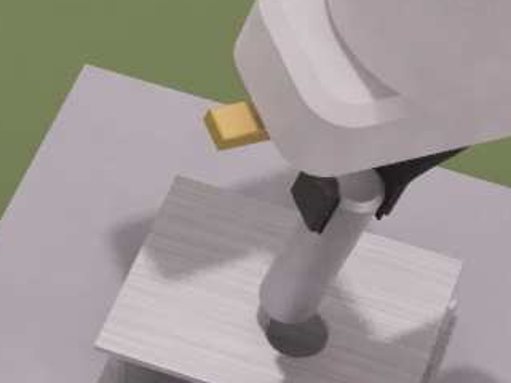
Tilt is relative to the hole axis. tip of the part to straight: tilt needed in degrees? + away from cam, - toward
-5°
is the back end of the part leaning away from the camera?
no
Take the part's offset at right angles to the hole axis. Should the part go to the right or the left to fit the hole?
It should go to the right.
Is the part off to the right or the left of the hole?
It's off to the left.
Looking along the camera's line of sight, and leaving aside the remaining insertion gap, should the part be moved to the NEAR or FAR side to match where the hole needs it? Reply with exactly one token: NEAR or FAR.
NEAR
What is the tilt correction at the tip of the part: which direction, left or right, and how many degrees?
Right, 14°
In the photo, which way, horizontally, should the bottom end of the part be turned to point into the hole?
Right
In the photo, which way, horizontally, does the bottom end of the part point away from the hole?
Left
